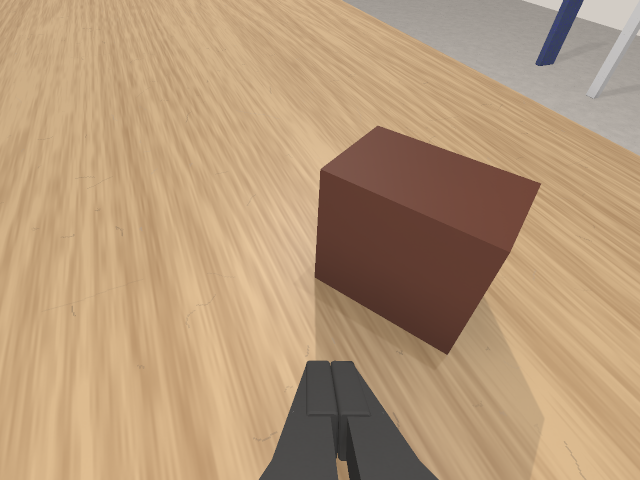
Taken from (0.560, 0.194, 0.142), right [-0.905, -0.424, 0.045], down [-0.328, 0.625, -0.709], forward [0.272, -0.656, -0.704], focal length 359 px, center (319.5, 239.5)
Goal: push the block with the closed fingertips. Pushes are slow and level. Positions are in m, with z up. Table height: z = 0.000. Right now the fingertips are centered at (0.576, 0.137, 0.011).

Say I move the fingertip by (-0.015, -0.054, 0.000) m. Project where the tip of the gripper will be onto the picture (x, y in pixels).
(406, 288)

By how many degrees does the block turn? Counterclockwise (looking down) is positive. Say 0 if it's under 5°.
20
